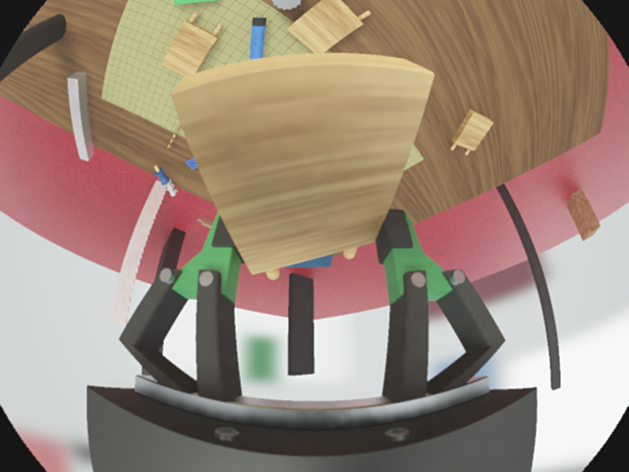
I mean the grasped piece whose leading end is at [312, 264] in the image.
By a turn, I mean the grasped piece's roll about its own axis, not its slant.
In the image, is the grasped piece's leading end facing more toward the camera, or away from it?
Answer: Away
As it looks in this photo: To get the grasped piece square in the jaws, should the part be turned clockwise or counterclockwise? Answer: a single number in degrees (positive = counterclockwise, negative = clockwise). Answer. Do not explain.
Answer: -17
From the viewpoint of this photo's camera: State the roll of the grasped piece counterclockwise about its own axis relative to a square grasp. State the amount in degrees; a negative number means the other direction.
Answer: 17
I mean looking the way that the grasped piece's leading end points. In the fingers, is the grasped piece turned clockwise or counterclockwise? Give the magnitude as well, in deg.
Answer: Counterclockwise, 17°
